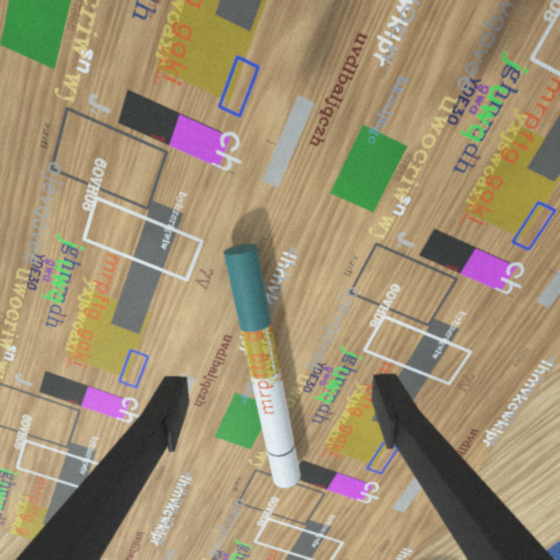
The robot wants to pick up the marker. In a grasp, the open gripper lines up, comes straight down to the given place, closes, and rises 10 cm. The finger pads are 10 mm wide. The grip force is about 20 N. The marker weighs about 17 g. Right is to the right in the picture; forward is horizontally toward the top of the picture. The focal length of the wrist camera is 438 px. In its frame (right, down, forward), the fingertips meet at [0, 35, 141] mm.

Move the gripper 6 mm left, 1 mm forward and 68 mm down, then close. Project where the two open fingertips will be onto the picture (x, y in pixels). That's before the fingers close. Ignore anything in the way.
[202, 302] and [328, 301]

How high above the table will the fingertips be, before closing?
19 mm

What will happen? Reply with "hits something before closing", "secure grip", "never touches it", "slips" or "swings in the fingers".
never touches it

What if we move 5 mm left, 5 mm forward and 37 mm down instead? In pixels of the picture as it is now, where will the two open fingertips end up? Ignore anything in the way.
[193, 323] and [342, 321]

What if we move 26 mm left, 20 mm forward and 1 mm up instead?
[96, 336] and [290, 334]

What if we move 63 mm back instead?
[200, 532] and [359, 530]

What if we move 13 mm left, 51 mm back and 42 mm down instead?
[186, 431] and [317, 430]
